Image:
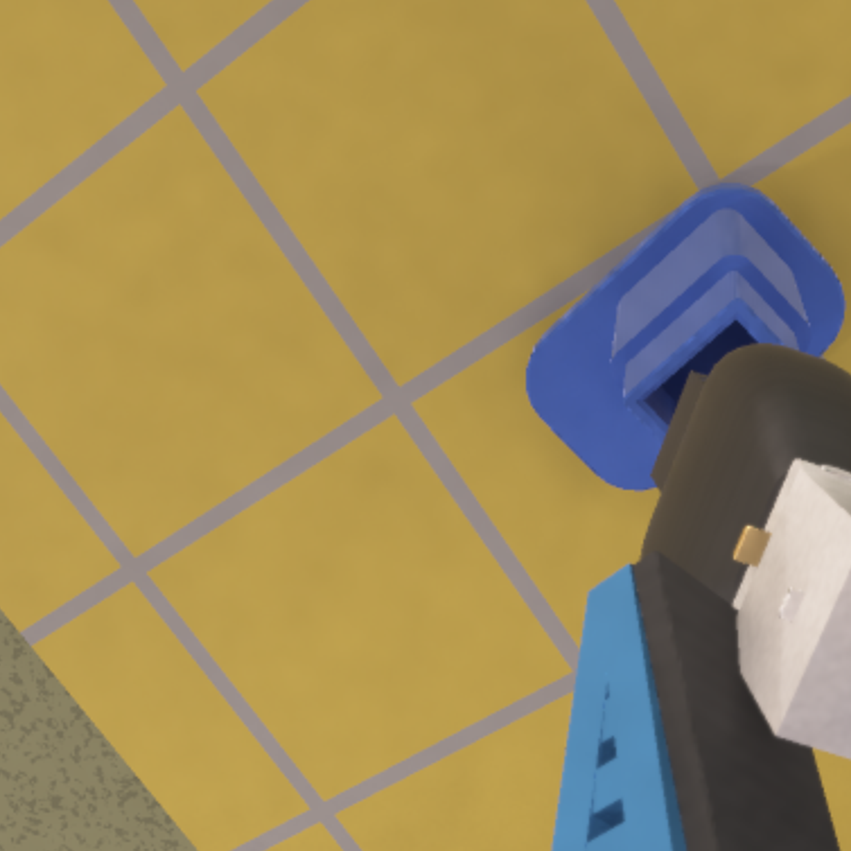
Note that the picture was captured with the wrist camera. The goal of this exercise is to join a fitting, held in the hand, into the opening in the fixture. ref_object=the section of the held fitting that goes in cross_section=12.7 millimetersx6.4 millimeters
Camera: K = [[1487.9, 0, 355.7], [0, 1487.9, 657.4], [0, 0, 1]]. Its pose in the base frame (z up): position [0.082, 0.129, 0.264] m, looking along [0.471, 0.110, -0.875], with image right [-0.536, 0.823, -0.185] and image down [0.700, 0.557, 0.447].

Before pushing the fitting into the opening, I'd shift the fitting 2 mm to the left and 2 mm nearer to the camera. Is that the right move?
Not yet. That move goes the wrong way. Tilt the fitting's back end 9° to the left and 6° further from the camera, pivoting on its leading end. Roll it 27° clockwise, as seen from its back end. Move the fitting 2 mm to the right and 2 mm nearer to the camera. Then push it straight in.
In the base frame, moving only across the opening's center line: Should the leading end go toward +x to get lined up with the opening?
No
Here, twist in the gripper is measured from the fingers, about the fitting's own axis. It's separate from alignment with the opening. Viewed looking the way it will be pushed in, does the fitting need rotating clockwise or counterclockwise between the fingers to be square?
clockwise
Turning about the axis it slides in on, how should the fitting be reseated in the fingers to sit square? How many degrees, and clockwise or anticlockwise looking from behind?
29 degrees clockwise
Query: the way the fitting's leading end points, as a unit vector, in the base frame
[0.18, -0.04, -0.98]
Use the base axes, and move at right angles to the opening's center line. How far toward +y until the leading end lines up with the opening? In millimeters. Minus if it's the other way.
0
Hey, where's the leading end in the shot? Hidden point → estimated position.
[695, 430]
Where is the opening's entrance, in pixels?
[711, 386]
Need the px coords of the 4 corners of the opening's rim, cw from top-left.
[643, 401], [736, 320], [782, 369], [688, 448]
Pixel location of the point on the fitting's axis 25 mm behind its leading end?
[737, 479]
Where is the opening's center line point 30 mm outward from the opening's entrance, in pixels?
[718, 469]
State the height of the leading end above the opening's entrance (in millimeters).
12
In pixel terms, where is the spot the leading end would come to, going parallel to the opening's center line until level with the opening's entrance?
[694, 401]
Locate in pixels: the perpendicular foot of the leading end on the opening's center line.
[714, 415]
